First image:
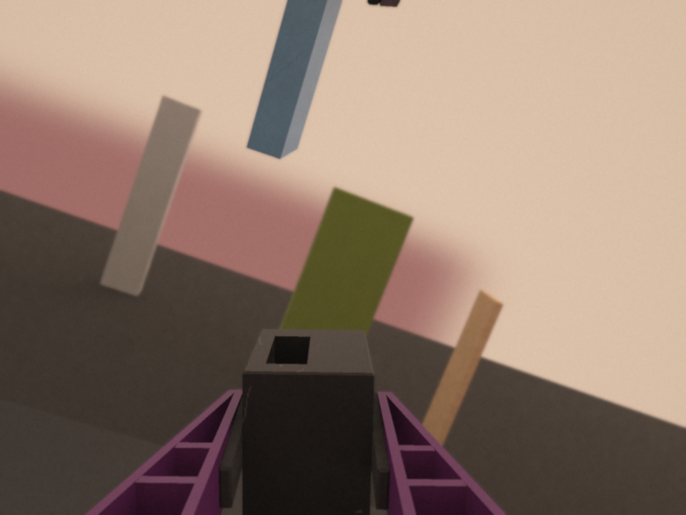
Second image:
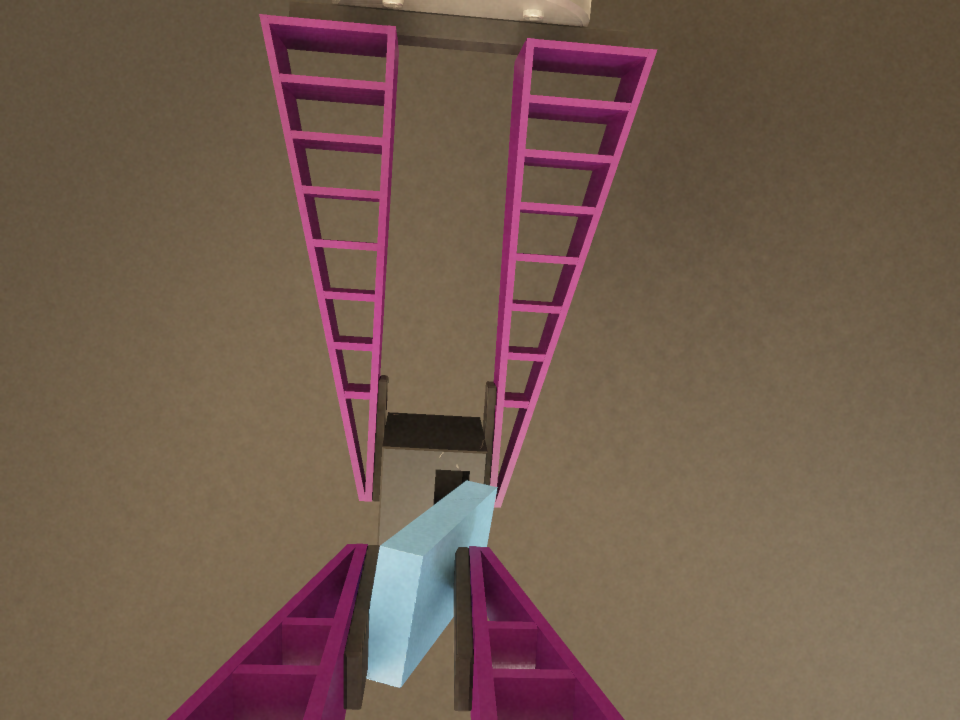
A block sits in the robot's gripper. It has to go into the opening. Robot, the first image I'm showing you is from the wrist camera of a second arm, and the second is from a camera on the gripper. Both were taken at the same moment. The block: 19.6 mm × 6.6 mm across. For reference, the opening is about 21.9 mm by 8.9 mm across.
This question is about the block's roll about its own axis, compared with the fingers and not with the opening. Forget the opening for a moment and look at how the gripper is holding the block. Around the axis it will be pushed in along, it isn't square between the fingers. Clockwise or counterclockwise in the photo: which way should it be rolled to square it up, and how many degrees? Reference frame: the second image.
counterclockwise, 8.2 degrees

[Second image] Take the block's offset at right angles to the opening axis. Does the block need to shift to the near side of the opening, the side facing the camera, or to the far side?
far

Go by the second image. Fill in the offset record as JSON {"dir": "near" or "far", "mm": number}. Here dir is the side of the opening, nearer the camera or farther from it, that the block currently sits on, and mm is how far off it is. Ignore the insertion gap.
{"dir": "near", "mm": 13.7}

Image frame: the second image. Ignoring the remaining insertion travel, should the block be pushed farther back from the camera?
Yes.

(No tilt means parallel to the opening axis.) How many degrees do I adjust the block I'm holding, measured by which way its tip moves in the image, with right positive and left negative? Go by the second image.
-14.9°

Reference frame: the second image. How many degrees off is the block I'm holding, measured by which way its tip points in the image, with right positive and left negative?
14.9°

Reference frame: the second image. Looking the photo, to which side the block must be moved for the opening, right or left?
Left

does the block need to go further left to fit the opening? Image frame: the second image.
yes

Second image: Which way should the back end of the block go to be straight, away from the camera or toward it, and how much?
Away from the camera, 11.9 degrees.

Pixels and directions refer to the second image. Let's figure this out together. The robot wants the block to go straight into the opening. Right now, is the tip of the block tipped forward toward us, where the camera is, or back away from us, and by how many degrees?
Back away from us, 11.9 degrees.

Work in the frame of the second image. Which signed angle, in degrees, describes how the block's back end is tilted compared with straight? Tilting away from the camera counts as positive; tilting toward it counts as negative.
-11.9°

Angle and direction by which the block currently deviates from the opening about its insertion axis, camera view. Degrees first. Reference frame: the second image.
5.0° clockwise
